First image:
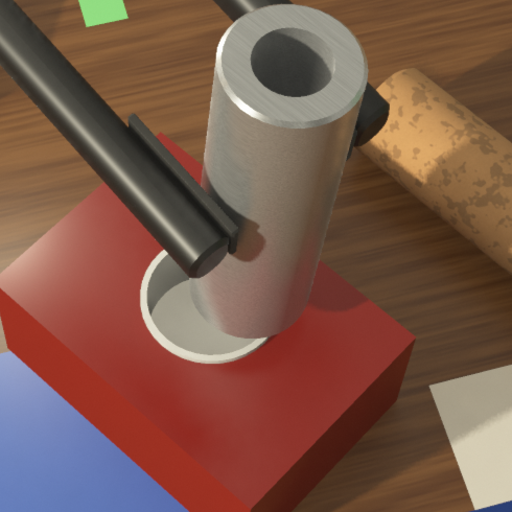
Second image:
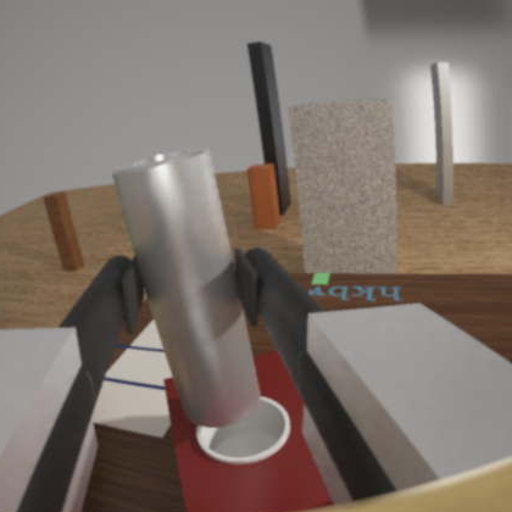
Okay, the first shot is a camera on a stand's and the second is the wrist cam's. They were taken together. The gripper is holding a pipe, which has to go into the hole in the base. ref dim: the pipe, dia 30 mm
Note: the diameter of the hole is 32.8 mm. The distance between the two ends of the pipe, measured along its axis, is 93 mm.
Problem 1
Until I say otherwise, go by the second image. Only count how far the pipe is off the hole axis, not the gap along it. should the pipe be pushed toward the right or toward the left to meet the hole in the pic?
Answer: toward the right
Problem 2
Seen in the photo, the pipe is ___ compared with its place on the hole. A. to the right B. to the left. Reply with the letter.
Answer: B
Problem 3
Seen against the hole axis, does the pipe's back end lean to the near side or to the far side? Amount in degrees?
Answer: 1° to the far side
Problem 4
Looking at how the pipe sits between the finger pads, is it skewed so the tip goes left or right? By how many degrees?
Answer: 10° right
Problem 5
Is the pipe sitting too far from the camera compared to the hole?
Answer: Yes
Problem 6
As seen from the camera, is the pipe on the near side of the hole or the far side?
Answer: far
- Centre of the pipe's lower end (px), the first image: (249, 284)
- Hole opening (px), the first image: (211, 295)
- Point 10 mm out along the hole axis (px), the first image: (212, 277)
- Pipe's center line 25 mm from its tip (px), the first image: (259, 233)
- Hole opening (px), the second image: (242, 425)
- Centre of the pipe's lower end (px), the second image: (221, 400)
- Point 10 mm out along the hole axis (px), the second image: (239, 407)
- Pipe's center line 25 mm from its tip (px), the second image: (207, 348)
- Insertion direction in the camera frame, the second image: [0.15, 0.91, 0.39]
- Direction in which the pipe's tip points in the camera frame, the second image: [0.20, 0.91, 0.37]
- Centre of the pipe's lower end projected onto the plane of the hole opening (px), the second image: (224, 416)
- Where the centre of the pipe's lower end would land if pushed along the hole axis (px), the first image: (248, 300)
